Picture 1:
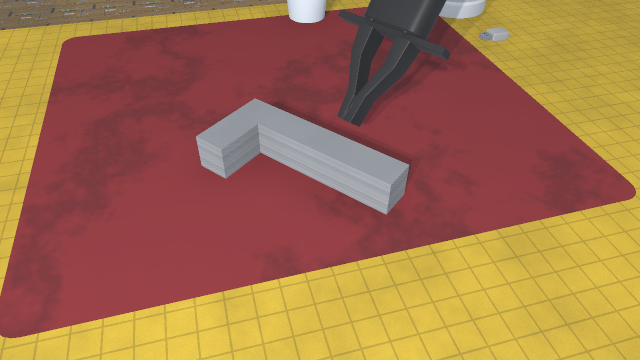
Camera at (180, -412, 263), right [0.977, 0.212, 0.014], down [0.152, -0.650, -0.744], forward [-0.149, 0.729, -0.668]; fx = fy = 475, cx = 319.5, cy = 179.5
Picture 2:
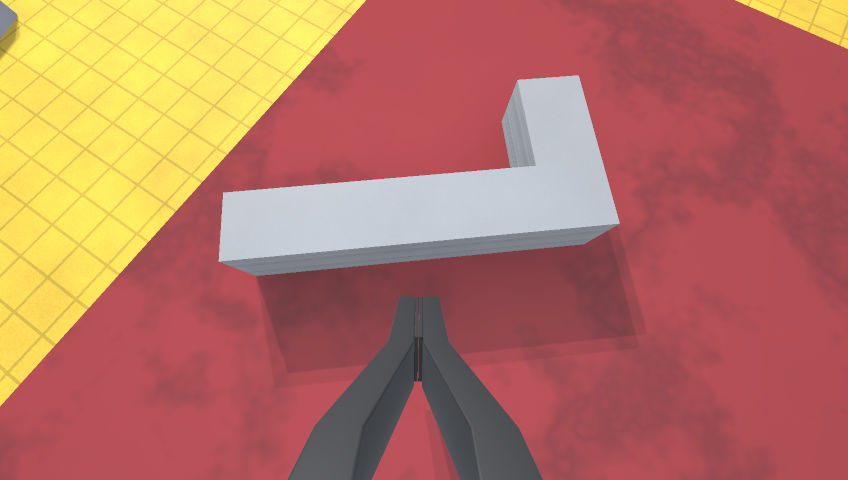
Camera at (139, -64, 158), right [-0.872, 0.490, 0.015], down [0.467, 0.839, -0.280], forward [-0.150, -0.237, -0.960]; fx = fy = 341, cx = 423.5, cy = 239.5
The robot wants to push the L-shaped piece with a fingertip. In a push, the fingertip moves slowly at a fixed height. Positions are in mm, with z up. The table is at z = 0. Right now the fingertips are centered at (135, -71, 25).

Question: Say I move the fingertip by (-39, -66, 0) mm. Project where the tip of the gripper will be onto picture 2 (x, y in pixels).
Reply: (422, 140)

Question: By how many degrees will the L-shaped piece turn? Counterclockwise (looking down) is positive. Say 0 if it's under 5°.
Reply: -29

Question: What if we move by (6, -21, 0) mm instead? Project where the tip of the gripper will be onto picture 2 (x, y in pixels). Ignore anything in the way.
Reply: (380, 277)
